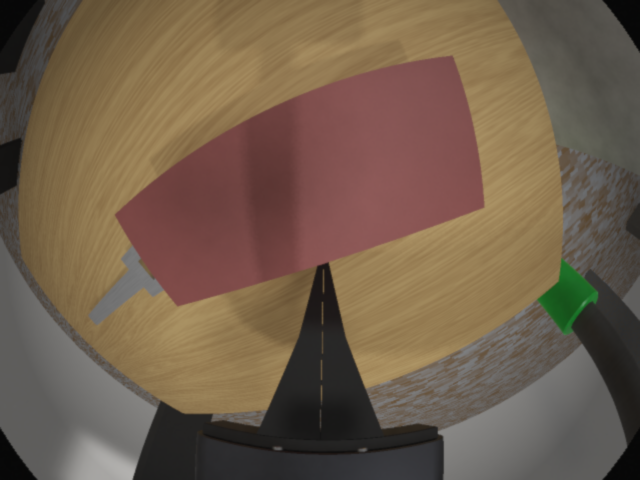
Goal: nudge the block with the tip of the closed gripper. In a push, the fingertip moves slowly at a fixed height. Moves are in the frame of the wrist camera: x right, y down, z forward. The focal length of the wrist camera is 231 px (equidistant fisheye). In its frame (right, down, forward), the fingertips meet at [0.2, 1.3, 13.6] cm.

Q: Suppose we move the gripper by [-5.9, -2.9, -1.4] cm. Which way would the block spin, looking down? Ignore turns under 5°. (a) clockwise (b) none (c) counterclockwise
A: a

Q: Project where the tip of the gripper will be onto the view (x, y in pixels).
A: [220, 212]
